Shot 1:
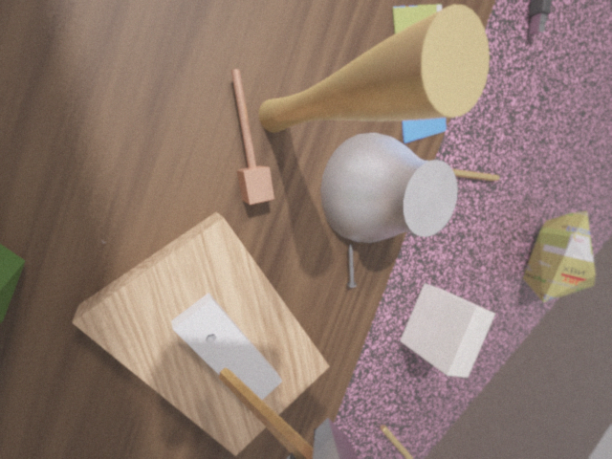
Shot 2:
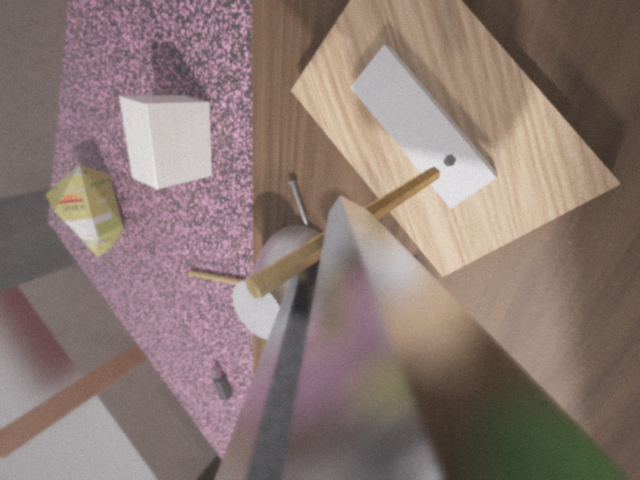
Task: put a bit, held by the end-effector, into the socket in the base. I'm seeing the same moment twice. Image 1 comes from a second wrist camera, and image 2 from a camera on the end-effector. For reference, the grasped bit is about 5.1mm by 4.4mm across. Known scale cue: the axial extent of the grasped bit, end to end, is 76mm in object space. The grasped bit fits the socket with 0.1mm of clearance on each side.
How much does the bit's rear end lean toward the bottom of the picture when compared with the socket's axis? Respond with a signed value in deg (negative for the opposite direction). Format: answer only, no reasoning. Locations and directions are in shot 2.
8
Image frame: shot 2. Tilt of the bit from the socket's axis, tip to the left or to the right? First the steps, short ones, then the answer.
Tip at [434, 173]
50 mm back along its center line: [338, 234]
If it were straight, that would be at [379, 217]
The difference has a component of 43.6 px to the left
At about 4.04 px/mm, that's 43.6 / 4.04 = 10.8 mm
Its rear end leans asin(10.8 / 50) = 12° that way, so its tip points to the right
=> right
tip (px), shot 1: [223, 373]
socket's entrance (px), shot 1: [211, 338]
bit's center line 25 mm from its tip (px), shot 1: [257, 406]
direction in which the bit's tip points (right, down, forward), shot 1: [-0.67, -0.11, 0.74]
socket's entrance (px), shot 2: [449, 160]
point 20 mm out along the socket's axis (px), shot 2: [438, 169]
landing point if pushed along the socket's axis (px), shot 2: [449, 160]
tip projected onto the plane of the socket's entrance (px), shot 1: [211, 338]
